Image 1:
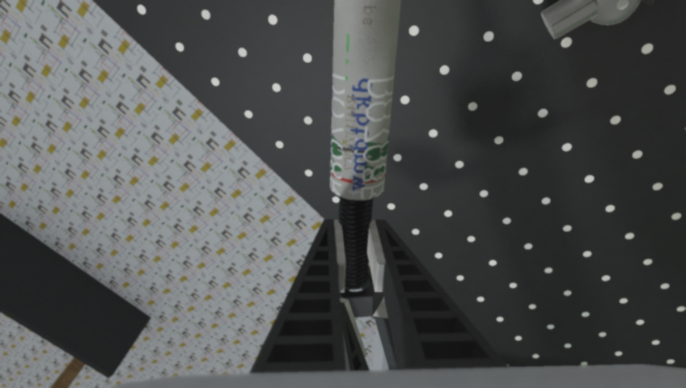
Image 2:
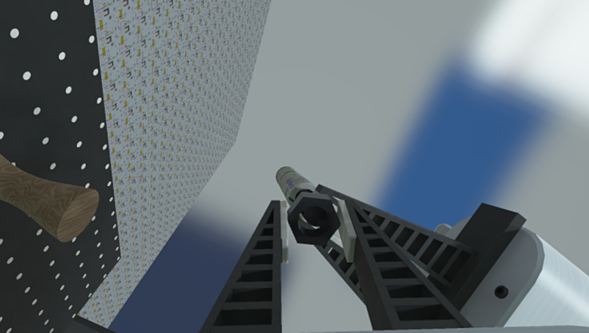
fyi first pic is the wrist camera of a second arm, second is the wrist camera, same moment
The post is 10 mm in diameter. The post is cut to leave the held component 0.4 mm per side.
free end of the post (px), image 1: (351, 280)
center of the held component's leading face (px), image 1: (355, 280)
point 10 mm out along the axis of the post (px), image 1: (350, 304)
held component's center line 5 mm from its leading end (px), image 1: (355, 292)
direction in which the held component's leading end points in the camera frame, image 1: [-0.05, -0.88, -0.47]
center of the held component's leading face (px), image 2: (311, 214)
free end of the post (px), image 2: (317, 214)
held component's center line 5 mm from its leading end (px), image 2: (312, 218)
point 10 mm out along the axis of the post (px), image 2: (322, 220)
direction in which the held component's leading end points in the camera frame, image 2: [-0.05, -0.13, 0.99]
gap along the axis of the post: 1.6 mm
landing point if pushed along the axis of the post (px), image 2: (310, 214)
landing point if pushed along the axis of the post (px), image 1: (355, 276)

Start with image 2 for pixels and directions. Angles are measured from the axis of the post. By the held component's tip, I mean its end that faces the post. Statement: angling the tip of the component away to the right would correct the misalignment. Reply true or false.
false

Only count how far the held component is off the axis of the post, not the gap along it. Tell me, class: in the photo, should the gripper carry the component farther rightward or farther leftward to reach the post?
It should carry it farther rightward.

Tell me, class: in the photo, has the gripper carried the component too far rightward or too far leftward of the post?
It has carried it too far leftward.

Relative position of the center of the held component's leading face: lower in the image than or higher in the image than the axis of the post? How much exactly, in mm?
0.1 mm higher

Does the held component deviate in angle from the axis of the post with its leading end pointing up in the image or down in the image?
up

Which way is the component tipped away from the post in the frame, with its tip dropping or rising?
rising

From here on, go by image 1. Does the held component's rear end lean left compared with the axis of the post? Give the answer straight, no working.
no

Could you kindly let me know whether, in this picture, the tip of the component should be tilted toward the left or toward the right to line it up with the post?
The tip should be tilted toward the right.

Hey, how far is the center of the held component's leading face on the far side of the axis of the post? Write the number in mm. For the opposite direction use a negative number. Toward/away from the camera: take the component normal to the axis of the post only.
2.2

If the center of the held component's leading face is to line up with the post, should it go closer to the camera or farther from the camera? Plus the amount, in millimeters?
2.2 mm closer
